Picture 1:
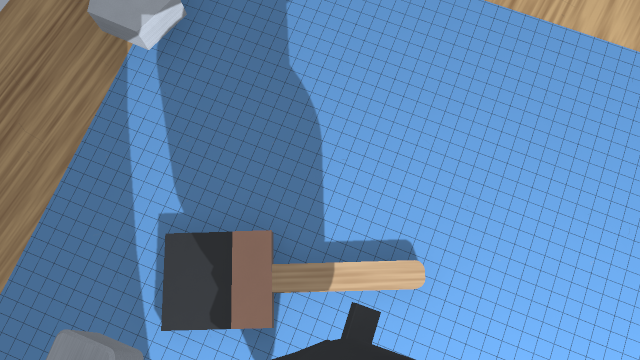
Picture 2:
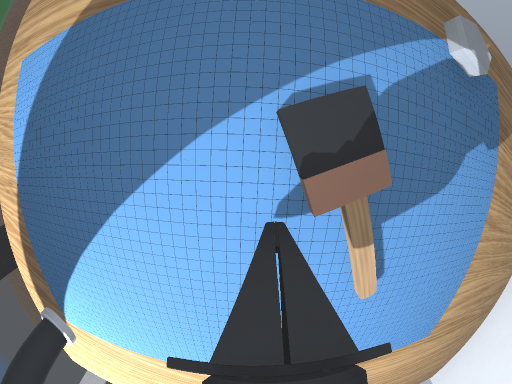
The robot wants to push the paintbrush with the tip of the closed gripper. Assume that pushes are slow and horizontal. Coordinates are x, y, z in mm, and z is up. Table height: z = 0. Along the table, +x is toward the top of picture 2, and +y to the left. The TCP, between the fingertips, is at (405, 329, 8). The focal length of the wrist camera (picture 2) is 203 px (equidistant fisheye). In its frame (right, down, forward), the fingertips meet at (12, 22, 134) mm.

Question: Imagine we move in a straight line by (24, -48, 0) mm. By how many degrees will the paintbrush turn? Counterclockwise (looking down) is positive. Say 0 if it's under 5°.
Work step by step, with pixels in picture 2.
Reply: The push goes from (274, 225) to (345, 189).
In picture 2, it goes mostly right.
The center of mass is at (350, 188).
The push's line passes through the center of mass.
Pushing right, through the center of mass, slides it with almost no turn.
Answer: 0
